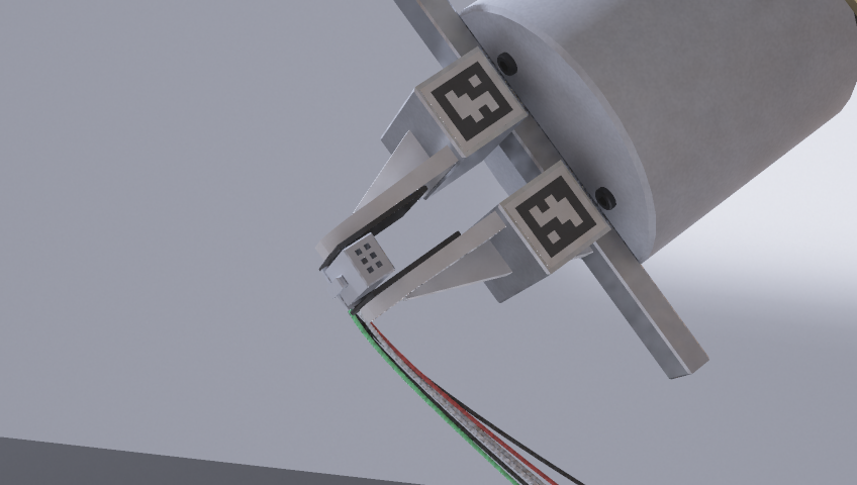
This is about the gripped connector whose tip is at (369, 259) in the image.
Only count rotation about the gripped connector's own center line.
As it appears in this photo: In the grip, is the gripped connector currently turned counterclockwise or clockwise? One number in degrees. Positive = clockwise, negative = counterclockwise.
+2.2
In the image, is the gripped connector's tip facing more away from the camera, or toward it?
Toward
